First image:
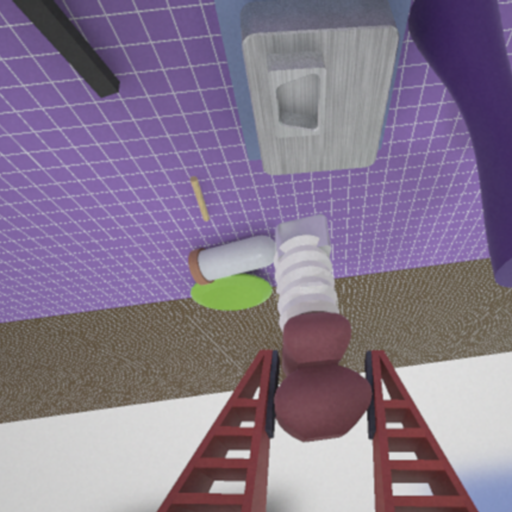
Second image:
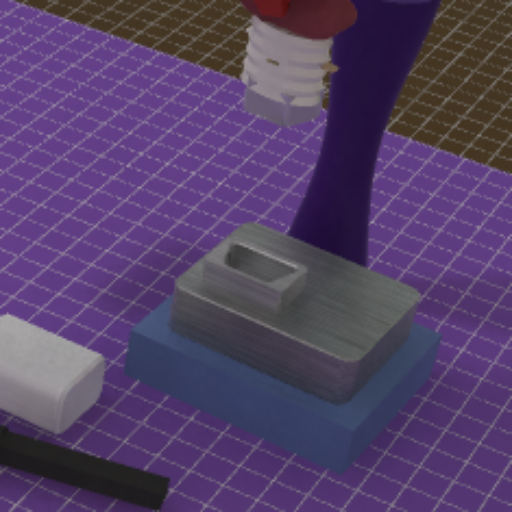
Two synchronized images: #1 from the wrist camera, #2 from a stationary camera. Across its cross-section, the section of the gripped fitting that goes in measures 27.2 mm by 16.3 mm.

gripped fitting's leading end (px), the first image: [299, 237]
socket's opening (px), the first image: [298, 105]
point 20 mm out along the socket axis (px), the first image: [304, 141]
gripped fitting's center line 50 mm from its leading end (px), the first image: [317, 383]
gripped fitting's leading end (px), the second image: [275, 110]
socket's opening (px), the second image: [256, 263]
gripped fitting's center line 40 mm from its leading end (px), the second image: [297, 3]
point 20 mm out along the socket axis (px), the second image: [266, 217]
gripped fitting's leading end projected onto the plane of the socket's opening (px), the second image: [243, 268]
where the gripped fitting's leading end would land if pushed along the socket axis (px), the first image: [282, 102]
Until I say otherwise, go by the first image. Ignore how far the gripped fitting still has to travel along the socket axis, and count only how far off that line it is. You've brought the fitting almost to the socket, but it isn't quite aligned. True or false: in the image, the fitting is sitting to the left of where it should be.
True
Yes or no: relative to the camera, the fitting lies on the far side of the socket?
No
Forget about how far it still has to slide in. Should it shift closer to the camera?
No
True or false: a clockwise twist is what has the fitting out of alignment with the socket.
True
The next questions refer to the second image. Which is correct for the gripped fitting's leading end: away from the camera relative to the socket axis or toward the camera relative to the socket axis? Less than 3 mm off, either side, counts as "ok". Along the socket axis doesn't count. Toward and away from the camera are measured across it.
toward
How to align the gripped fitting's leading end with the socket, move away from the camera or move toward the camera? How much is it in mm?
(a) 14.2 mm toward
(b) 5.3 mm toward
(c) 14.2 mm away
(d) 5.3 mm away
d
